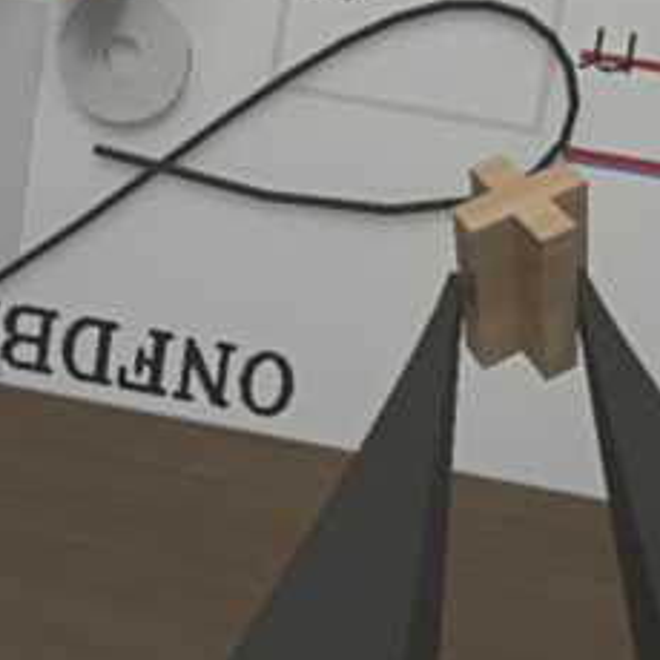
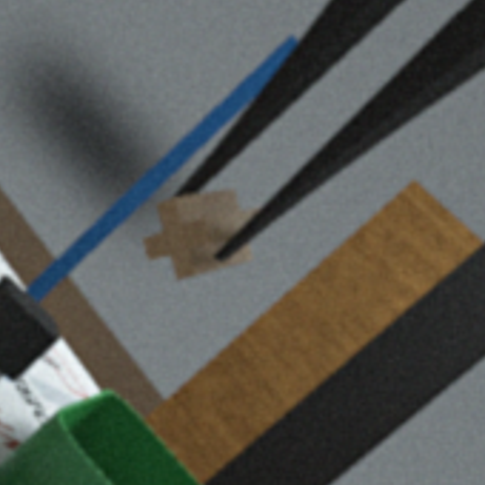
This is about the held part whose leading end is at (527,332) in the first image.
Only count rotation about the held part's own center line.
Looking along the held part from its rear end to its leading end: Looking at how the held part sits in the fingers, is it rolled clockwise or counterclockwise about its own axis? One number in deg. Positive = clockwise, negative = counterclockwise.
-30
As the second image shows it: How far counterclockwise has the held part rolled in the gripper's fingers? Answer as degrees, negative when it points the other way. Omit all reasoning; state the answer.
-30
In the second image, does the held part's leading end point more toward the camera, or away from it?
toward
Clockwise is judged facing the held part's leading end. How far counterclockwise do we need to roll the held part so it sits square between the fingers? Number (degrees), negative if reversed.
+30
